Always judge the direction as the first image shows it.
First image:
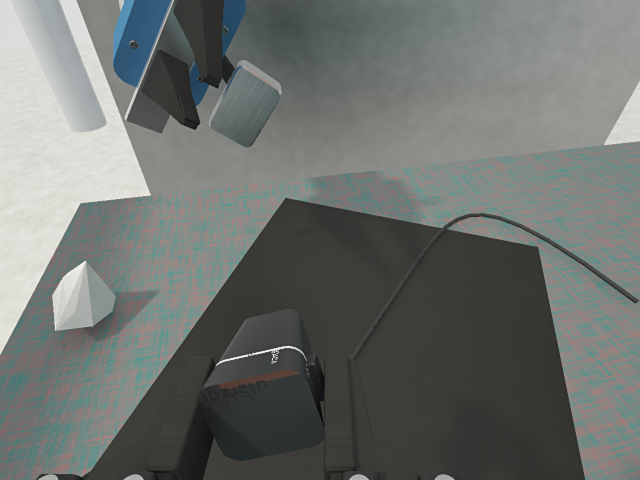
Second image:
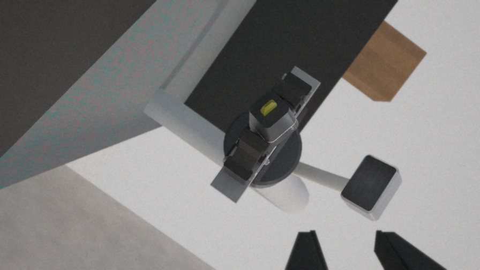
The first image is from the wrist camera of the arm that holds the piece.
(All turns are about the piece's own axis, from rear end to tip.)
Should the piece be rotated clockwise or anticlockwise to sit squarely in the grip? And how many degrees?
clockwise, 15 degrees
